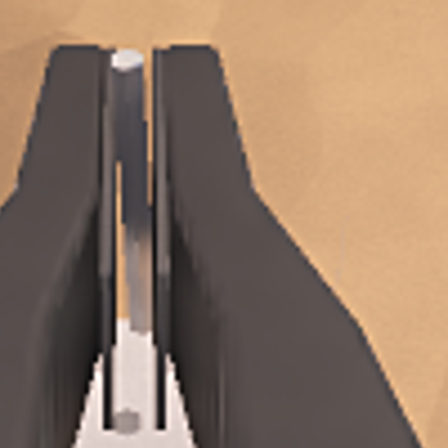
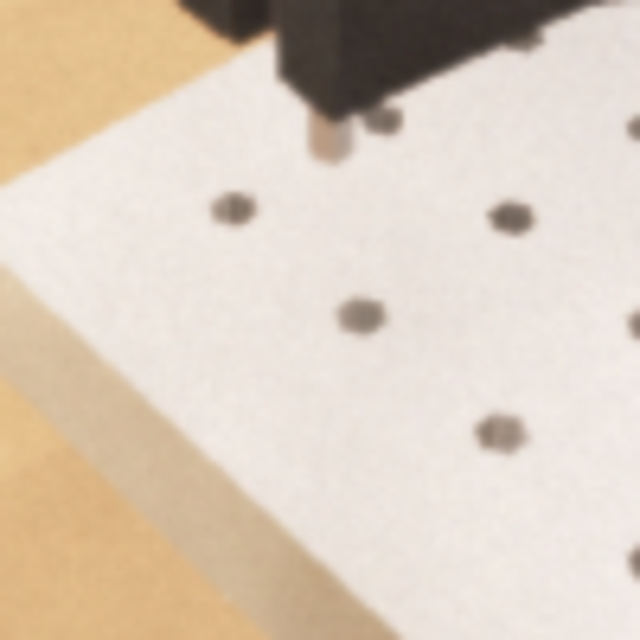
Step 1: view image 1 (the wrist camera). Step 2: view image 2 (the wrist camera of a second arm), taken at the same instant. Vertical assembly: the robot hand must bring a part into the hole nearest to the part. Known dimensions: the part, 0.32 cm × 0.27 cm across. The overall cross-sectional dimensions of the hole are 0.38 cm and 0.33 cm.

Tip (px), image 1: (143, 325)
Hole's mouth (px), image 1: (126, 422)
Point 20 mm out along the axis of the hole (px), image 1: (121, 288)
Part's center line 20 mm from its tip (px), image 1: (133, 166)
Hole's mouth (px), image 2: (361, 316)
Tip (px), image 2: (330, 150)
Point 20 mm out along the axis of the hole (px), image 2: (363, 87)
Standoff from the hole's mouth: 1.4 cm
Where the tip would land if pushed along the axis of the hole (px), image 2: (331, 305)
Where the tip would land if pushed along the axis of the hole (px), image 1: (145, 415)
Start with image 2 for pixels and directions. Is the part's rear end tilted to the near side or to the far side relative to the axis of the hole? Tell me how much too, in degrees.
Hard to tell from this view: somewhere between 19.0° to the near side and 26.0° to the far side. I'd look again from closer, or from another side.
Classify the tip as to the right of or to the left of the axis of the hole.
Left
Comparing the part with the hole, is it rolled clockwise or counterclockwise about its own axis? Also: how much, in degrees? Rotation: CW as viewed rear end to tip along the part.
Hard to tell from this view: somewhere between 32.0° clockwise and 7.0° counterclockwise. A closer look or another angle would help.
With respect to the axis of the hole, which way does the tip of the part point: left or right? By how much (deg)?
Hard to tell from this view: somewhere between 33.0° left and 13.0° right. I'd look again from closer, or from another side.
